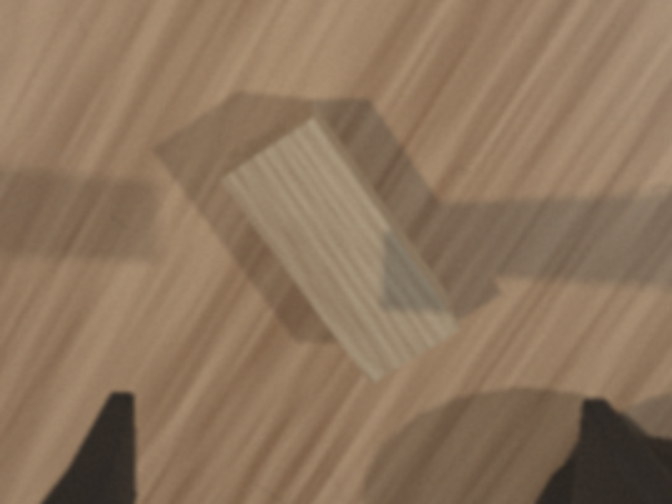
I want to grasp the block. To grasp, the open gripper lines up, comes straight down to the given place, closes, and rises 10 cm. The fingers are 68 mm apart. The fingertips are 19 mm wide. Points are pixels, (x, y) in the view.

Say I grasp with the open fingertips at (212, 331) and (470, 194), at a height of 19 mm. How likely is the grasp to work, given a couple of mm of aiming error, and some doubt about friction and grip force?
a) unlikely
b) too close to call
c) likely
b
